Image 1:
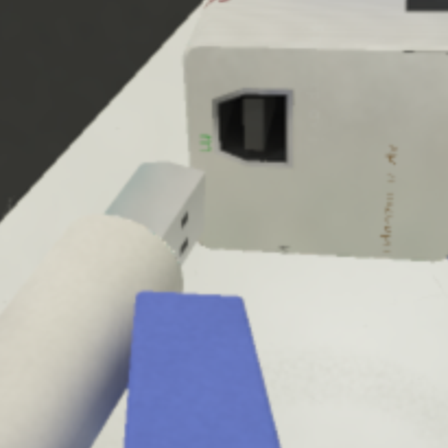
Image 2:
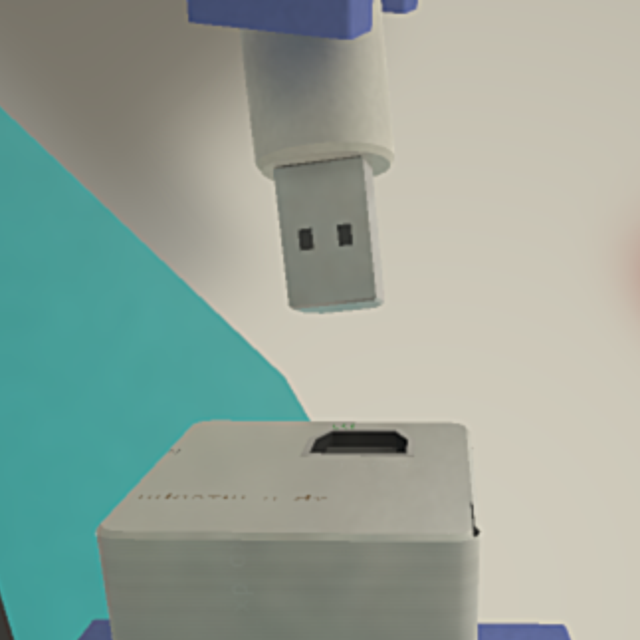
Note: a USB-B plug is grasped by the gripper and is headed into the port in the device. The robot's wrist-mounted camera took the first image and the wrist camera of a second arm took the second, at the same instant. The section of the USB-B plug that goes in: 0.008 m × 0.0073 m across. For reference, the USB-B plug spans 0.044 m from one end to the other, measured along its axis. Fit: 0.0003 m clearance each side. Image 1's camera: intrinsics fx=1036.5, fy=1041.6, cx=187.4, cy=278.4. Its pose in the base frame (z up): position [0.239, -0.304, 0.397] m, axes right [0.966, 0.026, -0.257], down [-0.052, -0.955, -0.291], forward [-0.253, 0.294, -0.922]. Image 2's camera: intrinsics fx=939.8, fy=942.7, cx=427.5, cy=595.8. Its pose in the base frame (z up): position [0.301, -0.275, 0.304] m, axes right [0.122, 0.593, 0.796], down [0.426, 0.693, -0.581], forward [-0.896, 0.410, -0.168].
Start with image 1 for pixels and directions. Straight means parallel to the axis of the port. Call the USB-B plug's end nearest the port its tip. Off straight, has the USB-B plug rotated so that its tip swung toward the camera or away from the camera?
Toward the camera
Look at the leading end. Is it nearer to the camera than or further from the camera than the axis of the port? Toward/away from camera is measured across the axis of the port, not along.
Further
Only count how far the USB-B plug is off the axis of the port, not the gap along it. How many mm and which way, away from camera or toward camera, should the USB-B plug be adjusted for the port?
4 mm toward the camera.
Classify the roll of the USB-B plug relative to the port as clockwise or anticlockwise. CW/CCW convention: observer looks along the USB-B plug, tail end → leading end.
Clockwise
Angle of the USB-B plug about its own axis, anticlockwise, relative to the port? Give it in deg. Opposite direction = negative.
-6
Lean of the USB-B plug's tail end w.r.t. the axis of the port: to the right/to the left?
Left
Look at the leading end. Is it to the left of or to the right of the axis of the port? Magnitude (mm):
Left, 6 mm
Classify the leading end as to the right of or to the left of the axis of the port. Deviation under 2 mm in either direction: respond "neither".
Left
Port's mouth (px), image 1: (252, 128)
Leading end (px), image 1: (173, 191)
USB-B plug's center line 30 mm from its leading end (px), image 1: (36, 392)
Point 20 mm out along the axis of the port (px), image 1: (225, 226)
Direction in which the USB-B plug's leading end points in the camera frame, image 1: [0.39, -0.64, 0.67]
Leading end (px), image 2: (341, 308)
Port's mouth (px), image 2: (361, 442)
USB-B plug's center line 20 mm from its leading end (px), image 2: (316, 72)
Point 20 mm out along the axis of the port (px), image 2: (355, 202)
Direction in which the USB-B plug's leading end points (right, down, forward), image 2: [0.09, 0.97, 0.21]
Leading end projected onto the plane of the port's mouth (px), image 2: (345, 422)
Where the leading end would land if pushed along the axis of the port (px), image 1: (191, 142)
